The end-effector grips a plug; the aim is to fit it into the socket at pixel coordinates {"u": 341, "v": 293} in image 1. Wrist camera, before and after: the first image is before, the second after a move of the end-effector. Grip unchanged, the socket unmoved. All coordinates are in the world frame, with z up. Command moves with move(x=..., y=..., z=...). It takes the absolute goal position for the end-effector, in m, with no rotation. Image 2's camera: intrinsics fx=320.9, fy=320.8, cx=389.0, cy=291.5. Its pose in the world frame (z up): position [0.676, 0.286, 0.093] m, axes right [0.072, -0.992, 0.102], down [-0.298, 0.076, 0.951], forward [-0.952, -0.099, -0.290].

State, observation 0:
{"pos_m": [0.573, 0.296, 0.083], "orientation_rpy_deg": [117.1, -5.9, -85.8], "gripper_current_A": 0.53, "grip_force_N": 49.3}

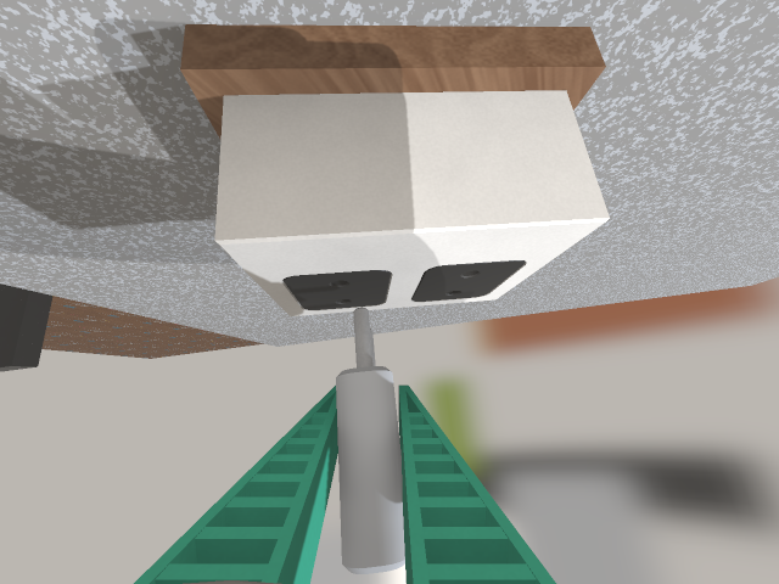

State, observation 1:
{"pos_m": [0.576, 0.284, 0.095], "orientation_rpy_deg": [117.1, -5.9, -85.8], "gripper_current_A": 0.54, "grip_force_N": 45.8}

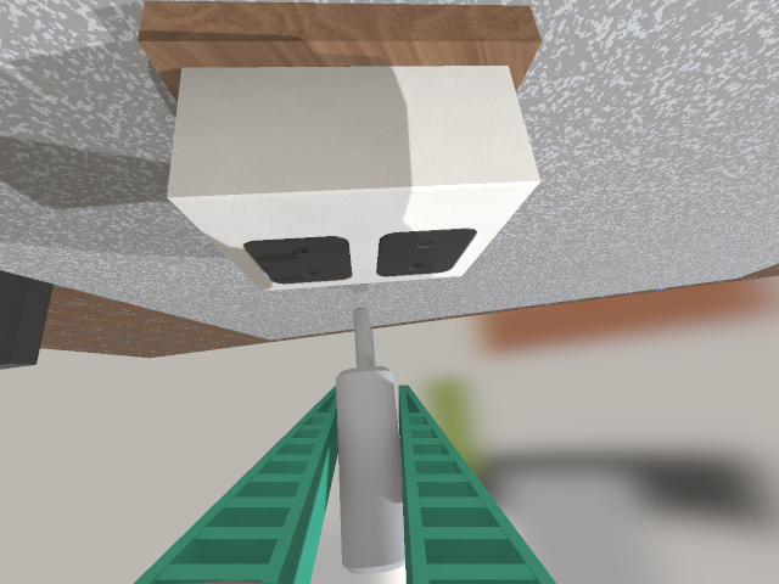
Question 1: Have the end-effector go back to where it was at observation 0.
move(x=0.573, y=0.296, z=0.083)
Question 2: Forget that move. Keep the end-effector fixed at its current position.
move(x=0.576, y=0.284, z=0.095)
